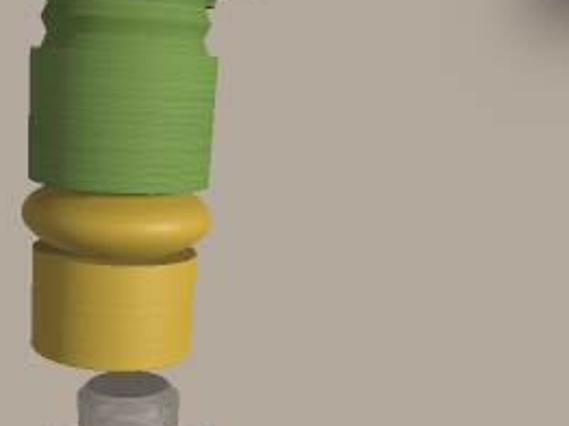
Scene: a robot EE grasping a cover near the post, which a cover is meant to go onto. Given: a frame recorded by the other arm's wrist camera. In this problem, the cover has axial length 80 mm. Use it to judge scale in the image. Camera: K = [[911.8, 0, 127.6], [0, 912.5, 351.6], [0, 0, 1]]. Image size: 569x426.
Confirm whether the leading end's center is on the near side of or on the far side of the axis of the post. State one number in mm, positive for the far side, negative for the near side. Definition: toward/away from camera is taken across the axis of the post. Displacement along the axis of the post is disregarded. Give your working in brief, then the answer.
Leading end at (110, 345), post at (128, 383)
Gap along the axis ≈ 5.8 mm
Pushed straight on, it lands at (110, 373)
Its miss has a component of 10.5 px to the far side
Scale that way ≈ 1.66 px/mm
Offset = 10.5 / 1.66 = 6.3 mm
Answer: 6.3
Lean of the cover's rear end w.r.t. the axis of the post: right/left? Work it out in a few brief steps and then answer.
Leading end at (110, 345)
50 mm back along its center line: (122, 87)
If it were straight, that would be at (108, 87)
The difference has a component of 13.9 px right
At about 5.41 px/mm, that's 13.9 / 5.41 = 2.6 mm
Its rear end leans asin(2.6 / 50) = 3° that way, so its leading end points left
Answer: Right
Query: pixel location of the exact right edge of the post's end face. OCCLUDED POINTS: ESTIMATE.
(168, 383)
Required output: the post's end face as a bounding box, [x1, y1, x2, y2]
[87, 370, 168, 397]
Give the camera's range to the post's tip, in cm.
18.0 cm
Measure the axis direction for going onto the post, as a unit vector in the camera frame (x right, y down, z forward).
[0.00, 0.95, 0.30]
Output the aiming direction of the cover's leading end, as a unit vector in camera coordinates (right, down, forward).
[-0.05, 0.95, 0.31]
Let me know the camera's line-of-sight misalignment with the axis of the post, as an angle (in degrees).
70
